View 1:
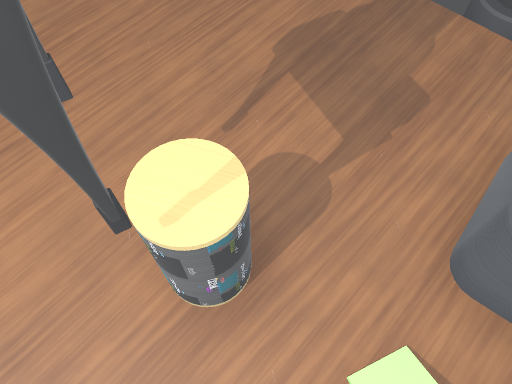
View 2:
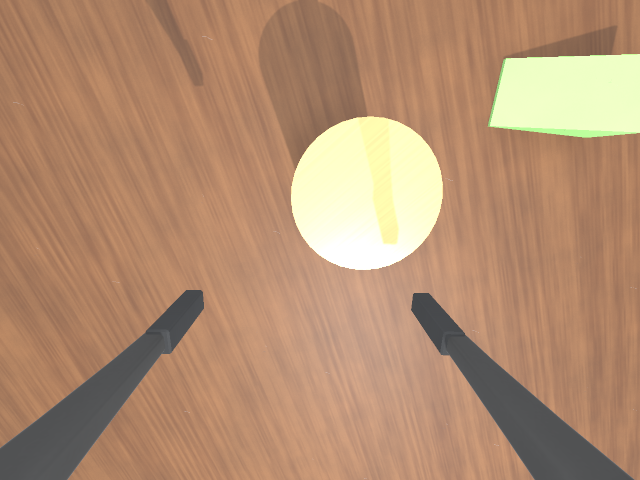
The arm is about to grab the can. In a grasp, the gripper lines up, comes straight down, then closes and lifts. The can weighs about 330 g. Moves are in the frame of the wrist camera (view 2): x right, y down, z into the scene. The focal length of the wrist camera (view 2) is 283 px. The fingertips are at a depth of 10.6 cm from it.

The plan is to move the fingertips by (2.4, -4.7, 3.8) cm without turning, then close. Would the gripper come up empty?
No.
